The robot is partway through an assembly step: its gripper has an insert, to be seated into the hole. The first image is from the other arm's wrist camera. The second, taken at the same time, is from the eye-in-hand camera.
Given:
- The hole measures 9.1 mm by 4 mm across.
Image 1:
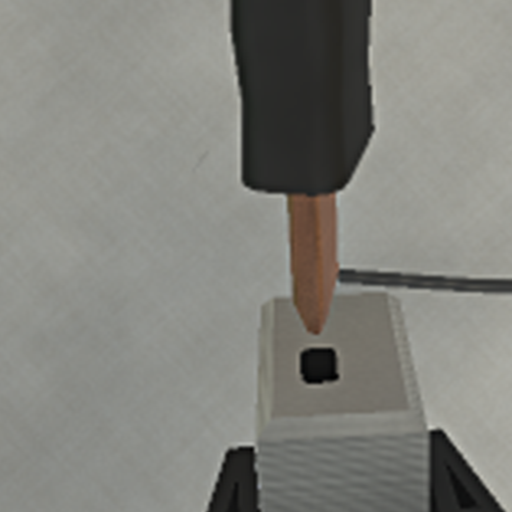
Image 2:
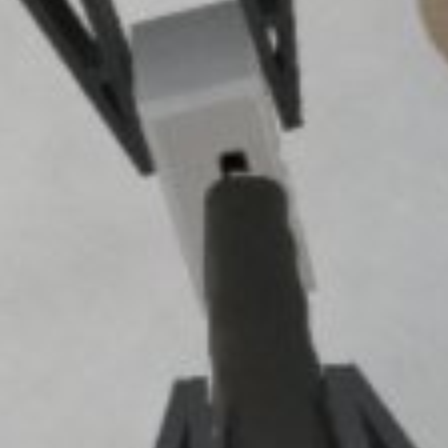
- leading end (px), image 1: x=317, y=324
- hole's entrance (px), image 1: x=319, y=365
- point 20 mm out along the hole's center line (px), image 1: x=309, y=183
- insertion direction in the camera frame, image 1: [0.02, 0.90, 0.44]
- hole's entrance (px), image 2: x=237, y=179
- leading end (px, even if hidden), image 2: x=238, y=189
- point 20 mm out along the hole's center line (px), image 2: x=251, y=257
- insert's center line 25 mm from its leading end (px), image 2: x=248, y=268
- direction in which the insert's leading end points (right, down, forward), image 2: [-0.11, -0.42, 0.90]
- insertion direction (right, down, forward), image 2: [-0.14, -0.54, 0.83]
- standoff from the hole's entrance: 5.4 mm
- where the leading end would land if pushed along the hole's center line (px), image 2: x=234, y=169
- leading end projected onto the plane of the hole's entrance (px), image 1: x=319, y=371

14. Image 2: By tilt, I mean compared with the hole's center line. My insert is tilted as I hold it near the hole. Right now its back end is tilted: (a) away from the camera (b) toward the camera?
b

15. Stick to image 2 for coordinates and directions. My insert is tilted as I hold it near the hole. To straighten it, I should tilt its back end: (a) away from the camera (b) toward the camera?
a

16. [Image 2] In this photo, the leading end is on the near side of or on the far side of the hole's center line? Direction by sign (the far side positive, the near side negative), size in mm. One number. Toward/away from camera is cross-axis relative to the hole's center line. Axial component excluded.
-1.6

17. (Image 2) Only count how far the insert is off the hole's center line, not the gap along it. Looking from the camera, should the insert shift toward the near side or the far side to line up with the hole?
Far side

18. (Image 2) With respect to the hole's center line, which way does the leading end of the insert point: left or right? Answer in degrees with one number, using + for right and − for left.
1

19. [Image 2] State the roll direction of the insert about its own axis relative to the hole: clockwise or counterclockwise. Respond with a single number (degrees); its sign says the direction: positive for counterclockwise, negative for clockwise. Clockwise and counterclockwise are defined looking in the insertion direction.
-15

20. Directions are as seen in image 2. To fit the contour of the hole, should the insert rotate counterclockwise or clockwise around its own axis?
counterclockwise

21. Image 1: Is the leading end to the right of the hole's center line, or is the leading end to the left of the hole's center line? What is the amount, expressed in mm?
0.1 mm right
